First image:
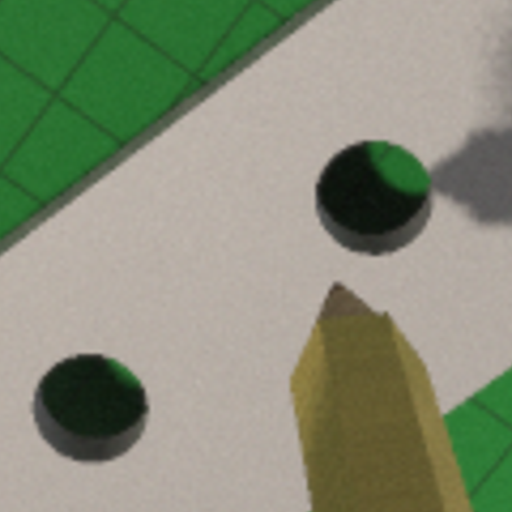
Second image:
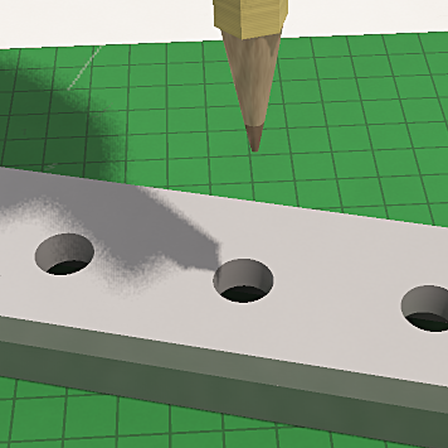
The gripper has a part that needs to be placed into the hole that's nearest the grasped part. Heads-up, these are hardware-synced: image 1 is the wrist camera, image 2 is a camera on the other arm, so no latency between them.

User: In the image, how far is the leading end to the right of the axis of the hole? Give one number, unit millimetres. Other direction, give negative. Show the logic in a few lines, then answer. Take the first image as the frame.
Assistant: Leading end at (337, 288), hole at (374, 198)
Gap along the axis ≈ 32.2 mm
Pushed straight in, it lands at (332, 191)
Its miss has a component of 41.4 px to the left
Scale that way ≈ 10.7 px/mm
Offset = 41.4 / 10.7 = 3.9 mm
Final answer: -3.9
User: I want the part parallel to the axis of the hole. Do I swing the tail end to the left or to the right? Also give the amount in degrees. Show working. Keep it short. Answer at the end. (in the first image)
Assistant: Leading end at (337, 288)
30 mm back along its center line: (367, 411)
If it were straight, that would be at (342, 403)
The difference has a component of 25.1 px to the right
At about 13.72 px/mm, that's 25.1 / 13.72 = 1.8 mm
Its tail end leans asin(1.8 / 30) = 3° that way, so its leading end points to the left
Final answer: left, 3 degrees
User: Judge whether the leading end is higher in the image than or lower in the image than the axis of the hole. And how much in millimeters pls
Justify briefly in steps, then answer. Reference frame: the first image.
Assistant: Leading end at (337, 288), hole at (374, 198)
Gap along the axis ≈ 32.2 mm
Pushed straight in, it lands at (332, 191)
Its miss has a component of 6.8 px toward the top of the picture
Scale that way ≈ 10.41 px/mm
Offset = 6.8 / 10.41 = 0.7 mm
Final answer: higher, 0.7 mm
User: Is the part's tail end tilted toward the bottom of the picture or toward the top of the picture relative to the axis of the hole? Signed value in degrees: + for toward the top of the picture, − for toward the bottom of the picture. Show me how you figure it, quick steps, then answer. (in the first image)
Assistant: Leading end at (337, 288)
30 mm back along its center line: (367, 411)
If it were straight, that would be at (342, 403)
The difference has a component of 8.2 px toward the bottom of the picture
At about 13.0 px/mm, that's 8.2 / 13.0 = 0.6 mm
Its tail end leans asin(0.6 / 30) = 1° that way, so its leading end points toward the top of the picture
Final answer: -1
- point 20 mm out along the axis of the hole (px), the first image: (379, 255)
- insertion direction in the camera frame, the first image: [-0.03, -0.34, 0.94]
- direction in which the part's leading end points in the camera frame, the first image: [-0.09, -0.36, 0.93]
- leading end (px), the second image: (255, 150)
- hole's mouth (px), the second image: (243, 280)
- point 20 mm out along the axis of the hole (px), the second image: (242, 196)
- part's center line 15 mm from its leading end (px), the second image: (252, 61)
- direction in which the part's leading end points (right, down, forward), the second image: [0.03, 0.69, 0.73]
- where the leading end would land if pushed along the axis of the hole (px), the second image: (254, 293)
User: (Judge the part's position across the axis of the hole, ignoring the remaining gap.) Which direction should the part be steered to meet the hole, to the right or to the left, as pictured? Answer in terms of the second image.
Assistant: It should be steered to the left.
